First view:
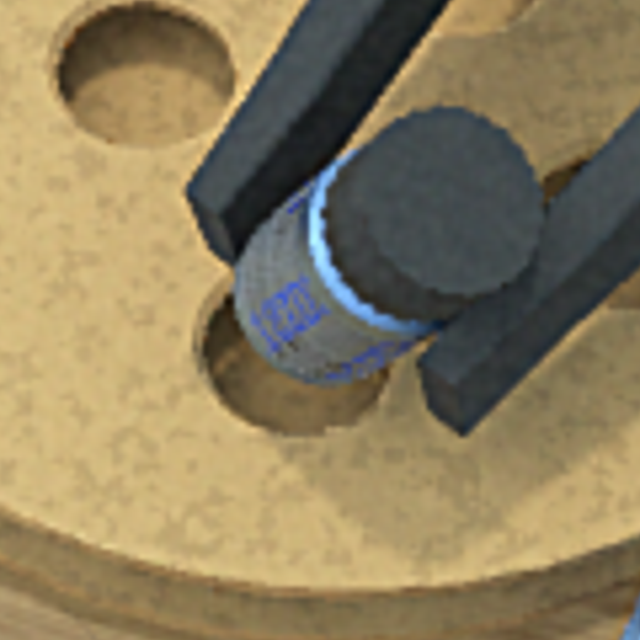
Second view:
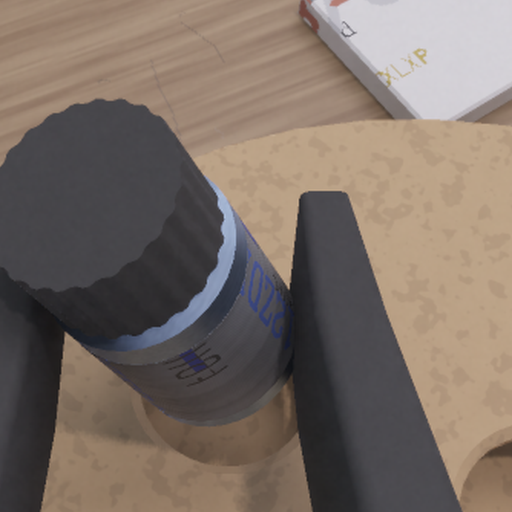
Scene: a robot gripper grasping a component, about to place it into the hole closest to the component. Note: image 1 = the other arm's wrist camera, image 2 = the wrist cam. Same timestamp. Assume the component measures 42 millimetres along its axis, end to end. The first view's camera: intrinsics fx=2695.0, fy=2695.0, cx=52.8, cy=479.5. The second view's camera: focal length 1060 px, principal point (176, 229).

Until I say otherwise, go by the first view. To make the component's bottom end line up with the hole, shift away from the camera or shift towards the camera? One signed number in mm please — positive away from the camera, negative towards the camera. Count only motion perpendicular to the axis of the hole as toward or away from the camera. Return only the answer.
0.5

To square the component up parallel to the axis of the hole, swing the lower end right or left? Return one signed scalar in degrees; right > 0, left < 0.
18

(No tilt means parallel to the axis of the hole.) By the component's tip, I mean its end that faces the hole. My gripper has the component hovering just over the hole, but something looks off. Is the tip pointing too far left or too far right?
Too far left.

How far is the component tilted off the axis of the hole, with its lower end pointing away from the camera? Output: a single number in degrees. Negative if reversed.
12

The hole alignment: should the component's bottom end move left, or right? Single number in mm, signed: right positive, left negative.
-1.0
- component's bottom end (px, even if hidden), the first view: (315, 300)
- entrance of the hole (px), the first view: (299, 343)
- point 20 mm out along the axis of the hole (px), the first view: (313, 260)
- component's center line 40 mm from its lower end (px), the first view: (447, 204)
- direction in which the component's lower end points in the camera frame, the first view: [-0.27, 0.20, 0.94]
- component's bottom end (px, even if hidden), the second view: (221, 346)
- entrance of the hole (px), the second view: (226, 378)
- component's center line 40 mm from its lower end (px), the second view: (87, 198)
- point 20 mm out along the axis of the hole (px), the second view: (232, 321)
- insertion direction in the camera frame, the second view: [0.00, 0.47, 0.88]
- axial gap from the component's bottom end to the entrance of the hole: 11.9 mm
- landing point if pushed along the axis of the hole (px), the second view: (218, 378)
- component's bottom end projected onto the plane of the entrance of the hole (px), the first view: (306, 348)
